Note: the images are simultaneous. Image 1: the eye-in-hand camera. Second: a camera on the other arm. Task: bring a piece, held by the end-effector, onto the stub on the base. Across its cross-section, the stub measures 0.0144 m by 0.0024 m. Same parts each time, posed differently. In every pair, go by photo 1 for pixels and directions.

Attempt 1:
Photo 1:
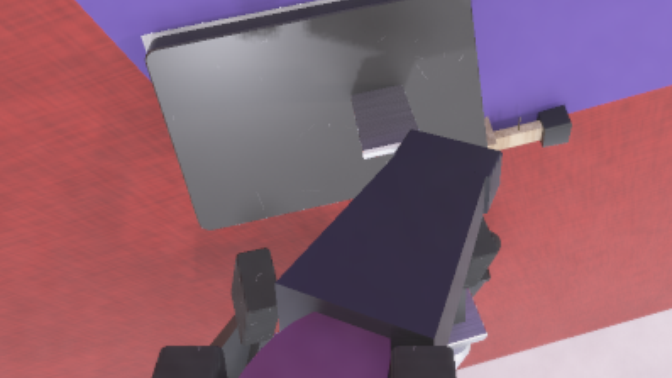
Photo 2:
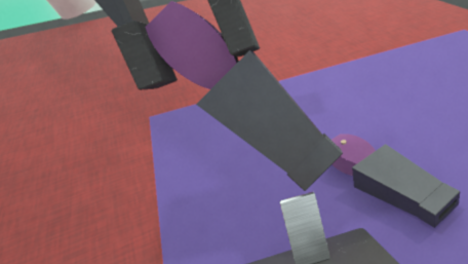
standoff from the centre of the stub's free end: 8 mm

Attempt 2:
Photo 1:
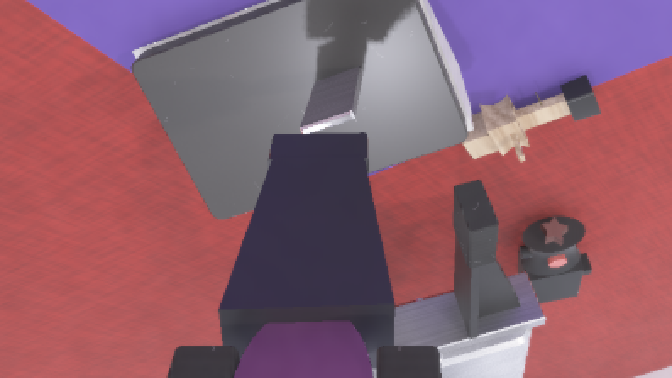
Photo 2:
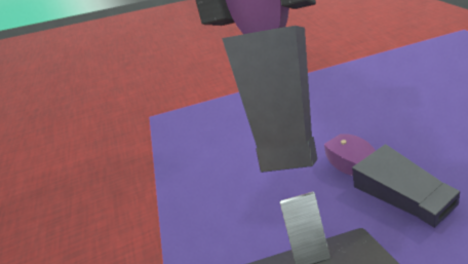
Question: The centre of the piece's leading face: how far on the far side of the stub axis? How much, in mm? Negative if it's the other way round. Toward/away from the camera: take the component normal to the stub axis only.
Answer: 0
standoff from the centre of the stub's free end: 13 mm

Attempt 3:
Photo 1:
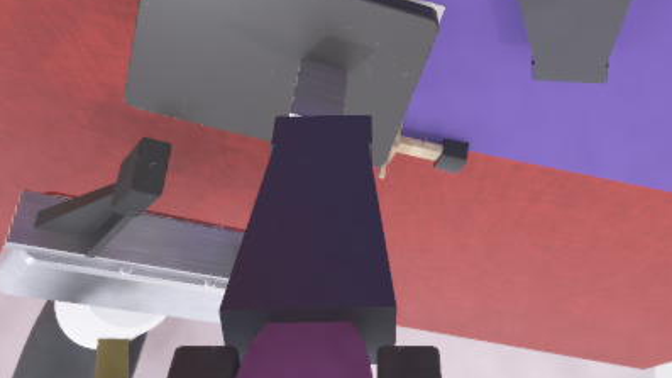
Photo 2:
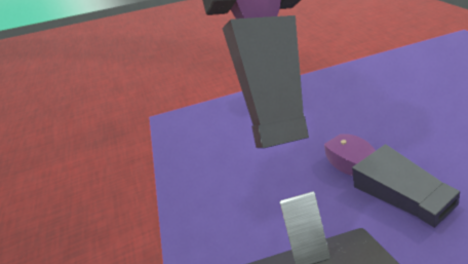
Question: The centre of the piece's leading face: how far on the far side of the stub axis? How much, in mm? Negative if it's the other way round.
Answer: -14
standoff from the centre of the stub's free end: 21 mm

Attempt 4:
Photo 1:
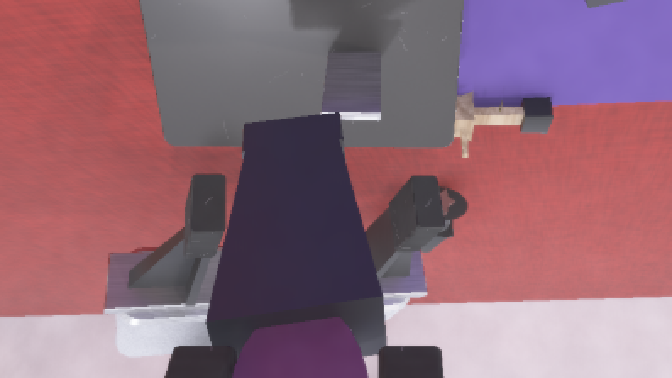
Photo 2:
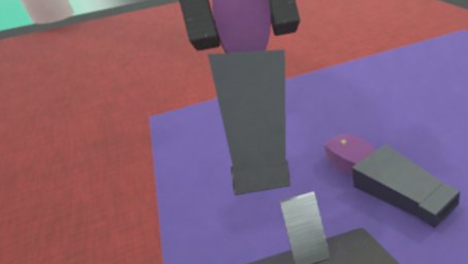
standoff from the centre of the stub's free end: 7 mm

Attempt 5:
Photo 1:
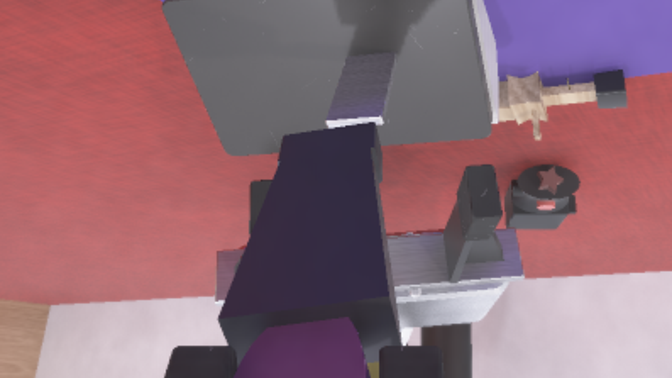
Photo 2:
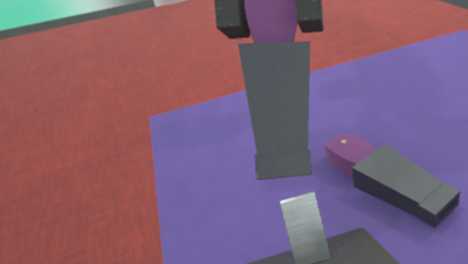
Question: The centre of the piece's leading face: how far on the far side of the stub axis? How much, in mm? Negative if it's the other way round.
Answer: 0
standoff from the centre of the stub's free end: 9 mm

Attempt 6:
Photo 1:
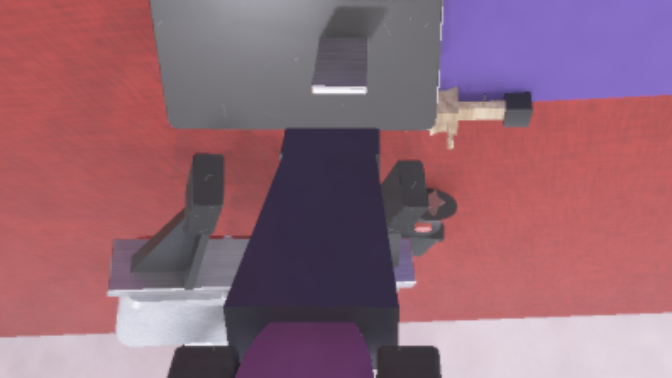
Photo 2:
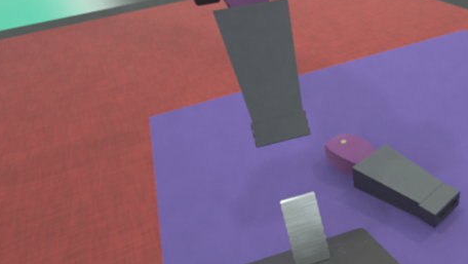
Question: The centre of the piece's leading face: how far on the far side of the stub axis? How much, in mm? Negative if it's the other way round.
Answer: 0
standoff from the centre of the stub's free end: 23 mm
